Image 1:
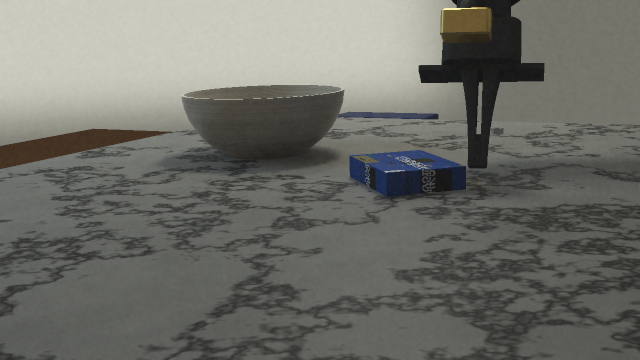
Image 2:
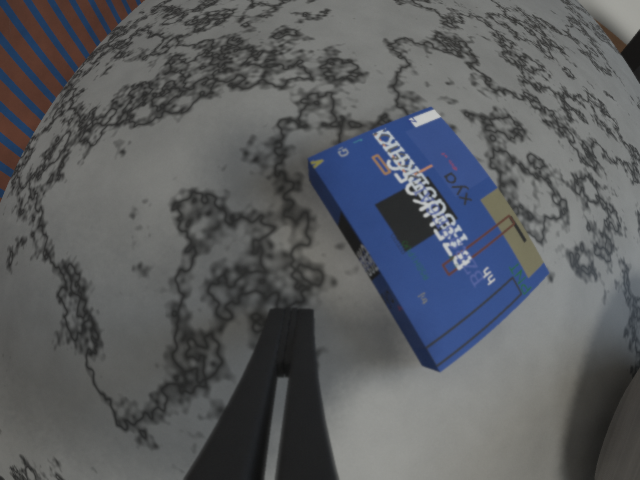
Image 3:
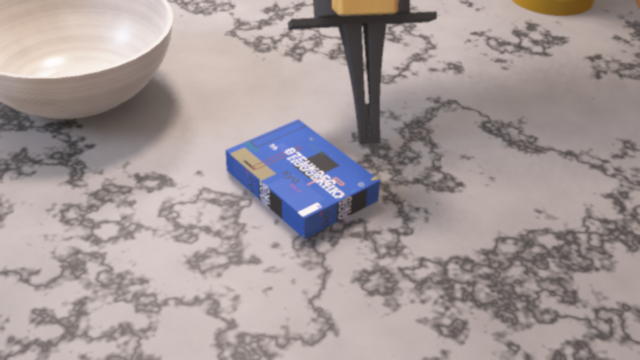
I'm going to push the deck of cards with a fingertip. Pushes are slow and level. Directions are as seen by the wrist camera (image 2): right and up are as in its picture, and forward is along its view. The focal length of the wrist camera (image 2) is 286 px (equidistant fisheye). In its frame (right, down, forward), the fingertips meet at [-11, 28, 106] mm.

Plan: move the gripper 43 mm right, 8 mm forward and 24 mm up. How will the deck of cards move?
It slides along with almost no turn.

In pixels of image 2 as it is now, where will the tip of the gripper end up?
[399, 249]

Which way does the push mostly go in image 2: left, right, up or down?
right

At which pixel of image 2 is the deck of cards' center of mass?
[434, 224]

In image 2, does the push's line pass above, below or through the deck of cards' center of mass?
Through it

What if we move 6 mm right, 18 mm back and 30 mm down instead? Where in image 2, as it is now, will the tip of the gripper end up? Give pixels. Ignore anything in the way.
[305, 408]

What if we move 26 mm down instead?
[293, 375]

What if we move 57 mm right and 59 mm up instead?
[435, 163]
